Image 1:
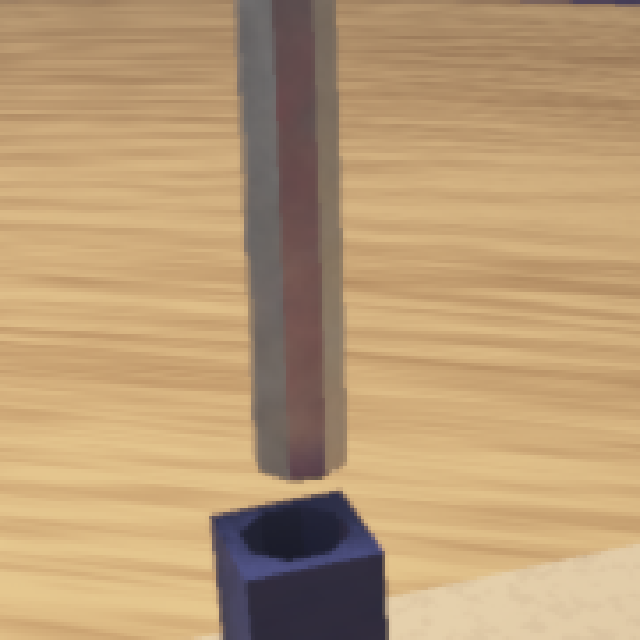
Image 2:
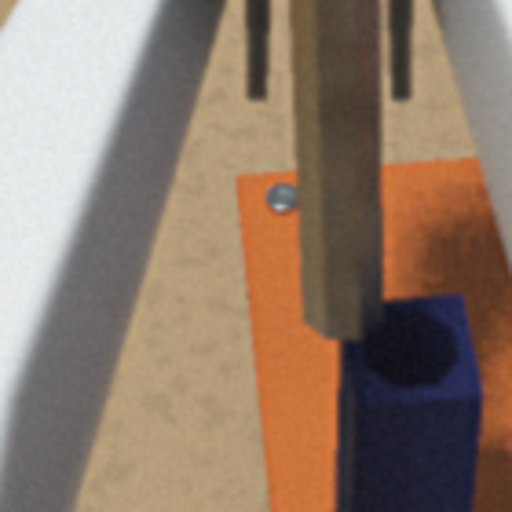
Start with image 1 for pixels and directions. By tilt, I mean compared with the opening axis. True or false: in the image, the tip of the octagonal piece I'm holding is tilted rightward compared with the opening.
False
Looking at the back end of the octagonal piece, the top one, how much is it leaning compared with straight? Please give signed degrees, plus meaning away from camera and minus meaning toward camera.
+2°
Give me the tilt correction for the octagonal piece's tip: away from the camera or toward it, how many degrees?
Away from the camera, 2°
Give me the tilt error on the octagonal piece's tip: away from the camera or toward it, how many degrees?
Toward the camera, 2°
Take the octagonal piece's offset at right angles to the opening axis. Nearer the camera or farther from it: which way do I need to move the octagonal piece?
Nearer the camera.
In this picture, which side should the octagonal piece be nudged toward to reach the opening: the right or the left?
It should be nudged toward the left.
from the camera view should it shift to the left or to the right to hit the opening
to the left
